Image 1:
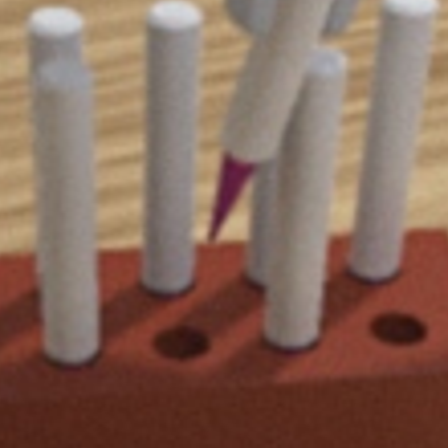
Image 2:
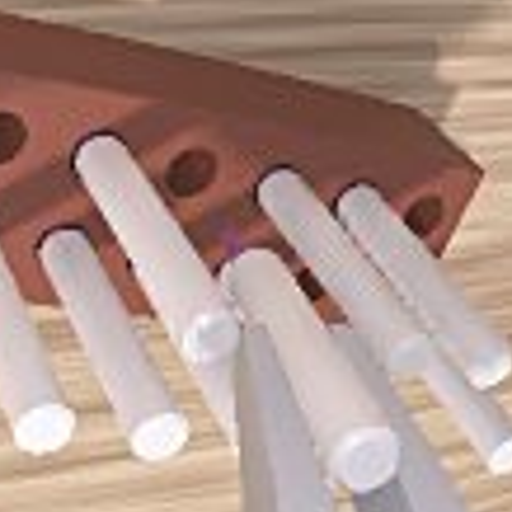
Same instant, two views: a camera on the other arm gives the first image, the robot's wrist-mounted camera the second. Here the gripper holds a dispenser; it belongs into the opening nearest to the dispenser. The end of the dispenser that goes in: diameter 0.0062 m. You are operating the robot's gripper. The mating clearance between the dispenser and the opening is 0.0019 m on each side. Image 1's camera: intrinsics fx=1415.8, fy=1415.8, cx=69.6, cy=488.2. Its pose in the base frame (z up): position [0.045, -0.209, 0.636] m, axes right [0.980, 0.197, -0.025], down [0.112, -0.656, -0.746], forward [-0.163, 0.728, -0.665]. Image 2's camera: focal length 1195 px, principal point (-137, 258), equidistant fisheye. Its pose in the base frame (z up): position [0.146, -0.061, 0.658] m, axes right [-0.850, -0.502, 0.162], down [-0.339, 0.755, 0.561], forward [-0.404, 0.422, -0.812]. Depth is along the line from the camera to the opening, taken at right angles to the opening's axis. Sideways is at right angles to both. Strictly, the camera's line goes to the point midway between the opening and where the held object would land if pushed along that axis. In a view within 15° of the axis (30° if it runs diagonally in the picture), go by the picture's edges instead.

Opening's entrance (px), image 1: (181, 343)
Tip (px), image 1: (211, 239)
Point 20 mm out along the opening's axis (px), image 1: (184, 241)
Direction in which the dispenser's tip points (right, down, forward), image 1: [-0.21, 0.65, 0.73]
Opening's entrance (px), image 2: (192, 172)
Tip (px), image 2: (224, 227)
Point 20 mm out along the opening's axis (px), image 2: (238, 235)
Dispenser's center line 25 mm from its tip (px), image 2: (268, 296)
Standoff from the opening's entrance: 21.0 mm
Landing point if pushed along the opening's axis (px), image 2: (176, 161)
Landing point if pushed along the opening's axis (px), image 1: (205, 347)
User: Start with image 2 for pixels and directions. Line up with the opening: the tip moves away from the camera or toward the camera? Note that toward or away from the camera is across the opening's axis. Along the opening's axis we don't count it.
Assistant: Away
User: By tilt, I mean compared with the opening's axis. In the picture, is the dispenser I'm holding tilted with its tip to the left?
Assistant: No
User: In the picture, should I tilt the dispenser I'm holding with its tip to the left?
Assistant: Yes
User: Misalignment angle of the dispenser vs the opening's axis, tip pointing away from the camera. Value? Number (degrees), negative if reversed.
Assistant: 15
